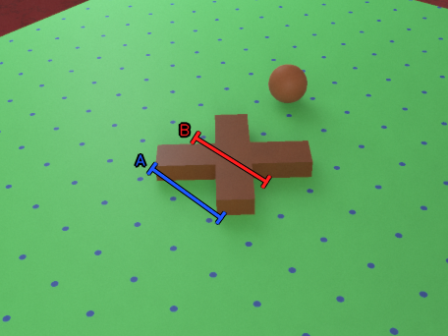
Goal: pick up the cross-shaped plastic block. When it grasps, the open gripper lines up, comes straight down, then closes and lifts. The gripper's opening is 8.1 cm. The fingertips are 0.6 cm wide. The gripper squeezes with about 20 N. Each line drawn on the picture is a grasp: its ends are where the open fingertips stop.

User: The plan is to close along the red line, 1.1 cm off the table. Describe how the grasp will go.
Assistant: It's held firmly, and lifts cleanly.
